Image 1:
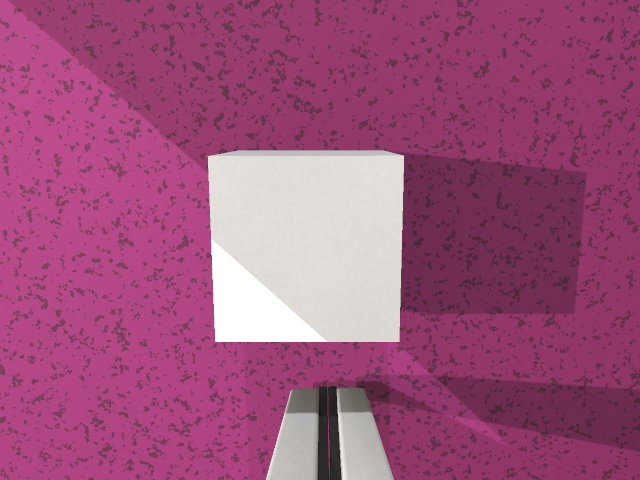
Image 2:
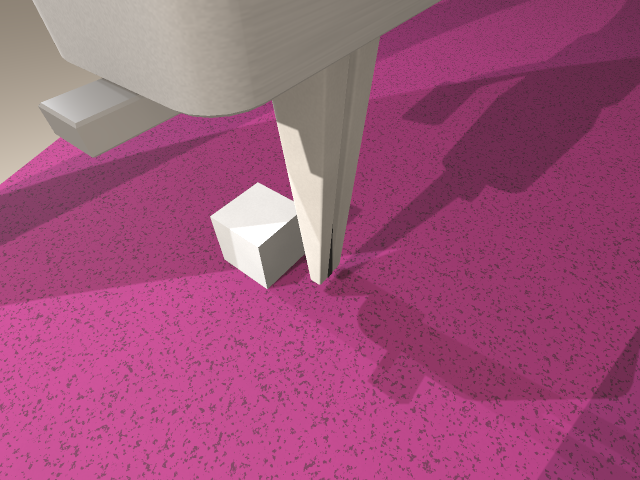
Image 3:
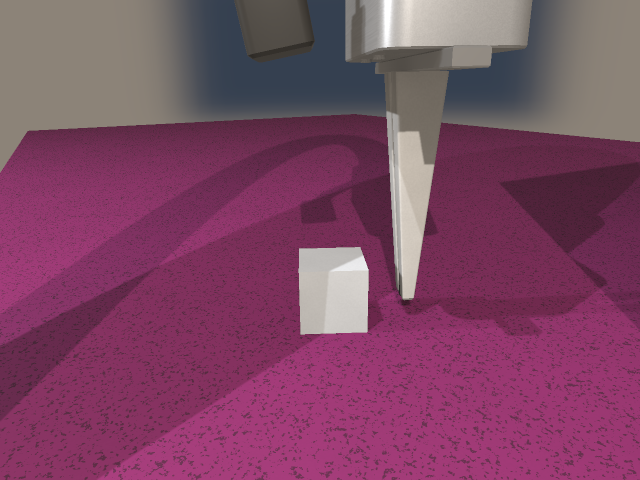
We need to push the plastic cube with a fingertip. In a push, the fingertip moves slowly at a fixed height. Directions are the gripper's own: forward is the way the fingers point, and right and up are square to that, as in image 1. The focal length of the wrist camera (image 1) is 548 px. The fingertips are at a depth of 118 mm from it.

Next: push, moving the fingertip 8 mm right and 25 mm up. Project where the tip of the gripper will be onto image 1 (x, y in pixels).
[361, 284]

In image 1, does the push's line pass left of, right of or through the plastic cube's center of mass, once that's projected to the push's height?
Right of it

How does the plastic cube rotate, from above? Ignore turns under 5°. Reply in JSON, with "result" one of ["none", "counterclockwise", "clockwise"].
{"result": "counterclockwise"}
